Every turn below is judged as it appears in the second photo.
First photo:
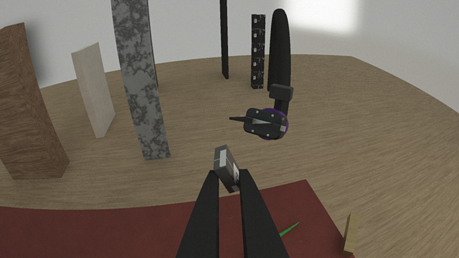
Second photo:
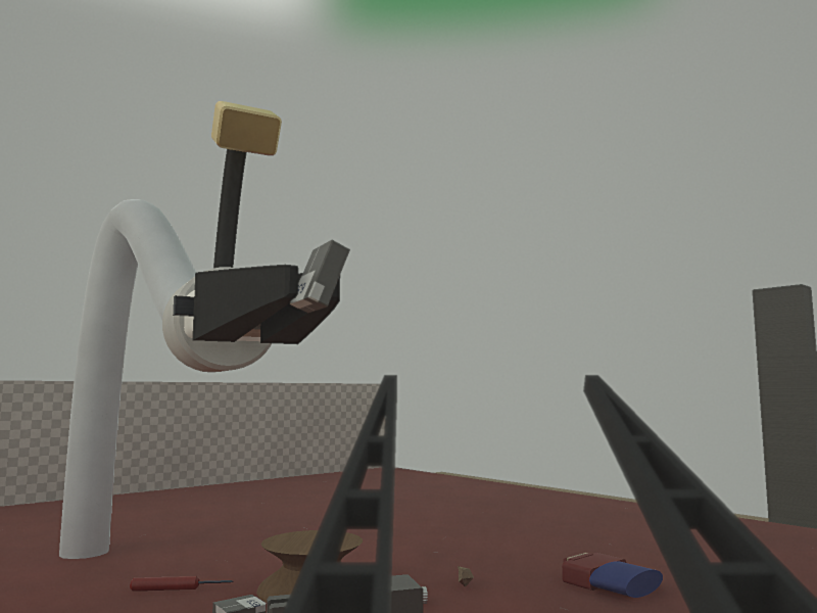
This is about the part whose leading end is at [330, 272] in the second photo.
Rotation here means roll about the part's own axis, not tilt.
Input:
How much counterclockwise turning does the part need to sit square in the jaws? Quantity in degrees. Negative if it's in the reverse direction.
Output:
22
